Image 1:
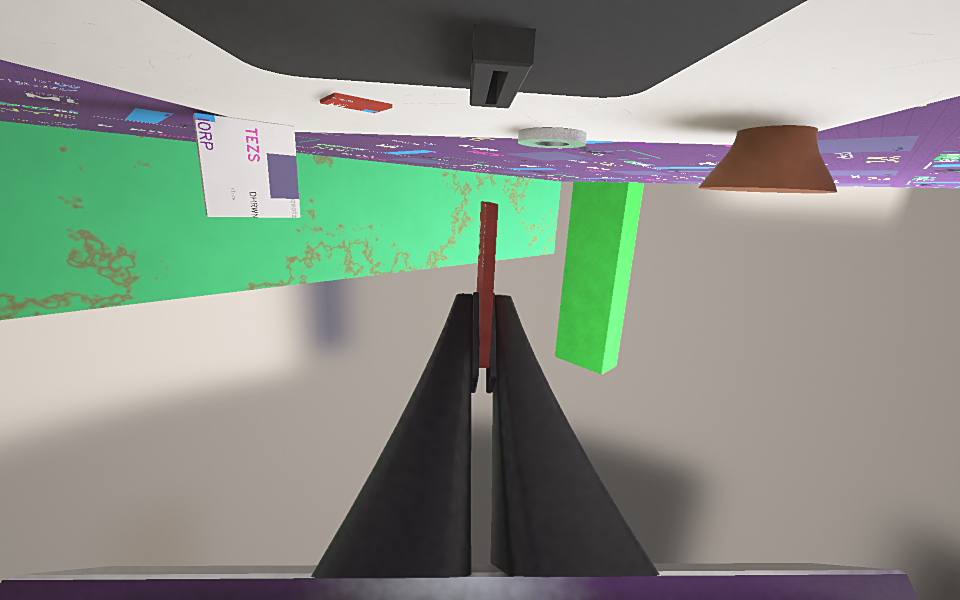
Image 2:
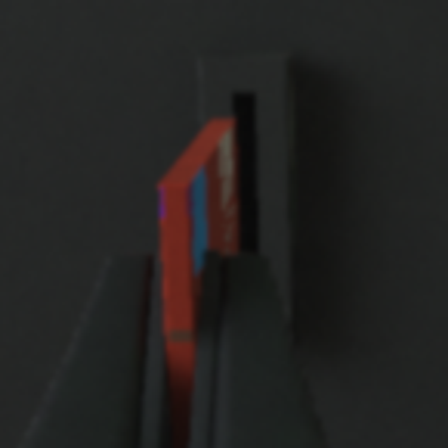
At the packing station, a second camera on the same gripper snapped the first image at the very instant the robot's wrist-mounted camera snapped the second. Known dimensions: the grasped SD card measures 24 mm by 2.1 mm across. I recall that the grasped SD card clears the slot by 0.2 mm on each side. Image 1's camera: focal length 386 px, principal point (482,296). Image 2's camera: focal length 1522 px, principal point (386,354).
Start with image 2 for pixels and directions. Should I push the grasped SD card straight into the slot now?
Yes. It's lined up and straight, so guide it straight in.

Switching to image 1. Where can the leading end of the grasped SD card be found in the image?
(488,202)

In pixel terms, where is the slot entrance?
(494,90)

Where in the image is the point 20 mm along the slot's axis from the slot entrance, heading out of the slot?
(489,196)

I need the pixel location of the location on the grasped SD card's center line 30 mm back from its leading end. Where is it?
(481,337)

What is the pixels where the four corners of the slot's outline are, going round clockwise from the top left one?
(493,70), (508,71), (496,104), (484,103)

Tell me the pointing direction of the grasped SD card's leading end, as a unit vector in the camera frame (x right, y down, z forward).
[0.05, -0.97, -0.25]

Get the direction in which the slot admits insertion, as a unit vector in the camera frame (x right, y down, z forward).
[0.05, -0.97, -0.26]

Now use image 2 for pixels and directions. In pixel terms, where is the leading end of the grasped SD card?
(227,251)

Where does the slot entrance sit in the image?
(247,208)

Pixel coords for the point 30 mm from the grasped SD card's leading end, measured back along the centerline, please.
(184,343)

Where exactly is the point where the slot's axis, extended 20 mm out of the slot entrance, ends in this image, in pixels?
(227,250)

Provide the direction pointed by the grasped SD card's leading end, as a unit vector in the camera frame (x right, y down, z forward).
[0.00, -0.29, 0.96]

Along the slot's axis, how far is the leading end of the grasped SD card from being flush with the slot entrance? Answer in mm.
21.1 mm

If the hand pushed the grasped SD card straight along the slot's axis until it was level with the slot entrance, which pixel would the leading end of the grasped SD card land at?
(247,207)

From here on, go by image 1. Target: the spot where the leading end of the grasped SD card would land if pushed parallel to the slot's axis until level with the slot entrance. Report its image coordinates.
(494,90)

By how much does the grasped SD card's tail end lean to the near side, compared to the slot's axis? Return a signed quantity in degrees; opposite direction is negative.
0
